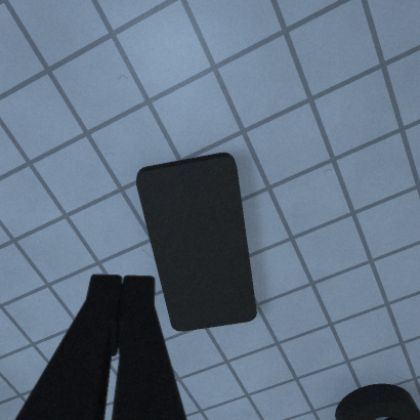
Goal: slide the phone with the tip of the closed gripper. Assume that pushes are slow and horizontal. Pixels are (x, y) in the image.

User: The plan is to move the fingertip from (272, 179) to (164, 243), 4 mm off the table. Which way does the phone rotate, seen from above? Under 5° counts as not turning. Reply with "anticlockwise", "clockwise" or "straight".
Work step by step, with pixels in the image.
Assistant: In the image, it goes mostly left.
The center of mass is at (200, 250).
The push's line passes above the center of mass.
Pushing left, above the center of mass, turns it counterclockwise.
Answer: anticlockwise
